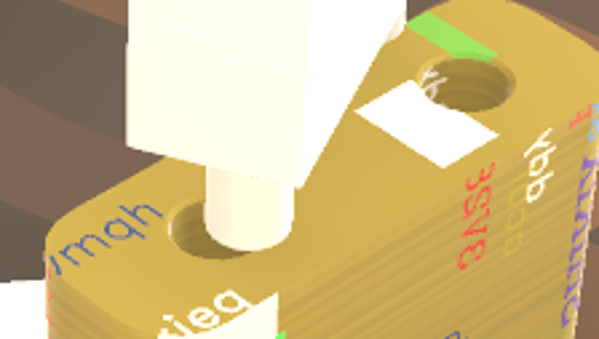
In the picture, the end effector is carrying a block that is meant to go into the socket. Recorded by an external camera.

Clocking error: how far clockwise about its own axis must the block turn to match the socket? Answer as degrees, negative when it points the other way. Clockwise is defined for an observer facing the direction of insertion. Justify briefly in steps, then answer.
Across its tip, its midline runs from (270, 114) to (346, 132)
Matched to the socket, that would run from (280, 105) to (336, 142)
So it's rolled about 27° counterclockwise
So: +27
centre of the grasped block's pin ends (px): (308, 123)
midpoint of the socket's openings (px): (344, 151)
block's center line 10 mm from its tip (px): (312, 34)
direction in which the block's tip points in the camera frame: [-0.01, 0.69, 0.73]
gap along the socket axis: 3.1 mm
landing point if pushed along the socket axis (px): (306, 150)
